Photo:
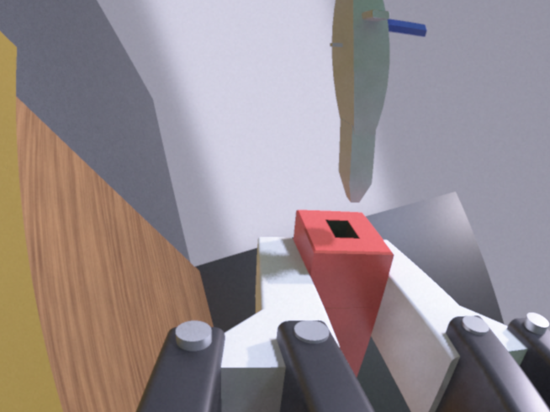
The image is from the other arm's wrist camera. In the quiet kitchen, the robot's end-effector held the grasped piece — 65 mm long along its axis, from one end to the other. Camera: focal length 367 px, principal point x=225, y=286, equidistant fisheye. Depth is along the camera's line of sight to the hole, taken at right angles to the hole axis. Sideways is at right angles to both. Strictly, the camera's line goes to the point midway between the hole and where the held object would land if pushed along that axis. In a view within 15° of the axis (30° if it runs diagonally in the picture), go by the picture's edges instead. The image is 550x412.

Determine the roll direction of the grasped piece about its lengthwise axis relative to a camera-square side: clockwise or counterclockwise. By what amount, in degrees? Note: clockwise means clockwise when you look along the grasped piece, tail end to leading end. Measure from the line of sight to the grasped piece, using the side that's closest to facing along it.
Counterclockwise, 18 degrees

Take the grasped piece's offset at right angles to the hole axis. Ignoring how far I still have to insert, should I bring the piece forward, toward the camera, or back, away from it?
I should bring it back.

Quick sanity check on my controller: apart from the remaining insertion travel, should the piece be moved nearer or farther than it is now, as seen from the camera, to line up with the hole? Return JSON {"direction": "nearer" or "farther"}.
{"direction": "farther"}

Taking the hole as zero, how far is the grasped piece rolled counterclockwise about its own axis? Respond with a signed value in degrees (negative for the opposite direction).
-1

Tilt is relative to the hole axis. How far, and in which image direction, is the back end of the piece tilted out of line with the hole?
4° to the left

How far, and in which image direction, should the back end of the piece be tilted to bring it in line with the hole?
4° to the right

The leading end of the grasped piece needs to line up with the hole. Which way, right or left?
Left

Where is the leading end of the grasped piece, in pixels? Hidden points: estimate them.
x=352, y=199

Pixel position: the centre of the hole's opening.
x=342, y=228

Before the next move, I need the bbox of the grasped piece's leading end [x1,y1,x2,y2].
[346, 196, 359, 202]

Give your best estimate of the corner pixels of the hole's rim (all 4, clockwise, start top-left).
x=324, y=219, x=348, y=220, x=360, y=238, x=335, y=238

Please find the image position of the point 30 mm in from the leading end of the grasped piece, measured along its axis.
x=358, y=38

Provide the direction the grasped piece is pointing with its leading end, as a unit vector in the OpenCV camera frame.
[0.07, 0.81, 0.58]

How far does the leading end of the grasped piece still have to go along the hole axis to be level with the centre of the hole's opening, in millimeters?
7.8 mm

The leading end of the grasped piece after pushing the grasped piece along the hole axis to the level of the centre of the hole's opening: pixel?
x=346, y=235

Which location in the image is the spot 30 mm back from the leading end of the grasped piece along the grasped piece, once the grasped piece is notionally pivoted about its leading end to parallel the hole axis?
x=369, y=40
